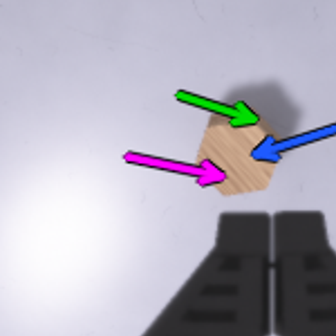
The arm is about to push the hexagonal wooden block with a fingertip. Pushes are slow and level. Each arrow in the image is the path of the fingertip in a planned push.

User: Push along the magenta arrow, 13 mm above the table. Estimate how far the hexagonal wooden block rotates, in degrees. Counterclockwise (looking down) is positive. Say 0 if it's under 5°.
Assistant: 27
